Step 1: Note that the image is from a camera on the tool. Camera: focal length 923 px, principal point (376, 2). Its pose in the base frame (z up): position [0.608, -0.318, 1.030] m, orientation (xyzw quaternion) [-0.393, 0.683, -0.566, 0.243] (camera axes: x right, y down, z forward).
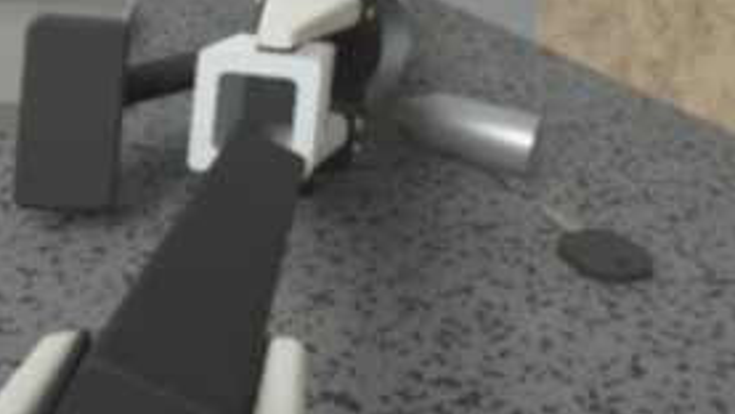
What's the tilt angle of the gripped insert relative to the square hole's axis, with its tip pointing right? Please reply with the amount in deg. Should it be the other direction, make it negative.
-1
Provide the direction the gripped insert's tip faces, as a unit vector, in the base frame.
[0.80, -0.57, -0.17]
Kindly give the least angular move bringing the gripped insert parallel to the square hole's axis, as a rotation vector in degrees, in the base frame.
[1, 2, -2]
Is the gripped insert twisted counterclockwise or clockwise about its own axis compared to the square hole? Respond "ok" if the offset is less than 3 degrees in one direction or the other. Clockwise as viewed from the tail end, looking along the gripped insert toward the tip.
clockwise
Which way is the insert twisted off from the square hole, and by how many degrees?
Clockwise, 21°
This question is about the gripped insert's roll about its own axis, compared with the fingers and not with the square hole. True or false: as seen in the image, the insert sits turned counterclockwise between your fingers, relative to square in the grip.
False
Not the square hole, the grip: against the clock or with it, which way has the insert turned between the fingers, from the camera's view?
with
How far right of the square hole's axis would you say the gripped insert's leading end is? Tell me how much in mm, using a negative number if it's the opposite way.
1
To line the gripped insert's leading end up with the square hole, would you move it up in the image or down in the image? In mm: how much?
11 mm up
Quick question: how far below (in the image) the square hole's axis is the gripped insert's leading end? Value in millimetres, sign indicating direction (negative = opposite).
11
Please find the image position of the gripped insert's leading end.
(255, 175)
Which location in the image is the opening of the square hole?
(254, 114)
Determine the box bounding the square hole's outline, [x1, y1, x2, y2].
[210, 70, 299, 159]
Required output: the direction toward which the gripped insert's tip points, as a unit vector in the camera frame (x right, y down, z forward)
[-0.01, -0.08, 1.00]
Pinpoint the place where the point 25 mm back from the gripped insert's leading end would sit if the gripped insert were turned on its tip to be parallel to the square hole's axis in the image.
(233, 209)
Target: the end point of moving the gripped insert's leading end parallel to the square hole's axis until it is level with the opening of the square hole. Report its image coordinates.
(257, 171)
